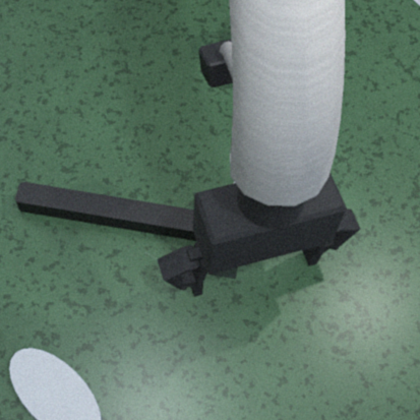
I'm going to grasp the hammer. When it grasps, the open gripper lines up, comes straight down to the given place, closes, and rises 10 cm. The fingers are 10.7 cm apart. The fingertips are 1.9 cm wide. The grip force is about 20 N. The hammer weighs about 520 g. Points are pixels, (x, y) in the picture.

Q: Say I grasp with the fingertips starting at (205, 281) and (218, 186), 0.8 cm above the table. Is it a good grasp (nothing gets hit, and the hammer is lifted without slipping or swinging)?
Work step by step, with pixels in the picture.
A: Way in: clear.
The fingers overlap it by 1.9 cm from their tips.
Width at the pads: 7.5 cm
Once gripped, the pads press on it about 5° from head-on.
Weight: about 520 g
Center of mass: (216, 230), 0.5 cm horizontally from the middle of where it's gripped
The pads can hold that.
Answer: Yes.
